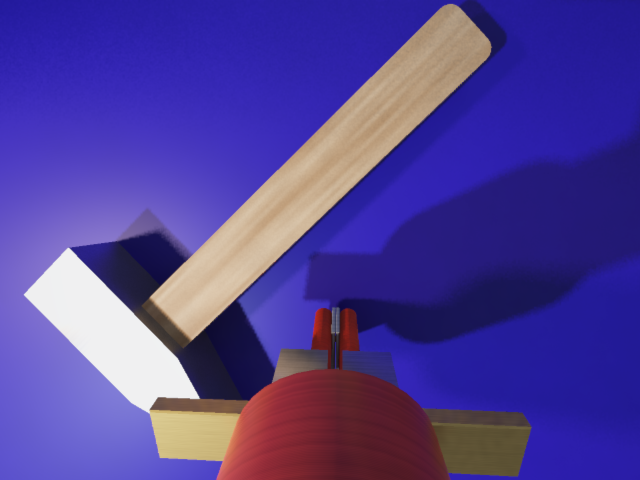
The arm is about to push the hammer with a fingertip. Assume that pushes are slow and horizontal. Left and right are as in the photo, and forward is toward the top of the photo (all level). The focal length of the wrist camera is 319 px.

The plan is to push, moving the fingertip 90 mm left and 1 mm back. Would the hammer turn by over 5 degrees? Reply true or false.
false

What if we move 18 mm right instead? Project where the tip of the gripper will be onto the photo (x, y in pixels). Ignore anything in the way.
[372, 326]

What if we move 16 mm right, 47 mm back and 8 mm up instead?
[369, 429]
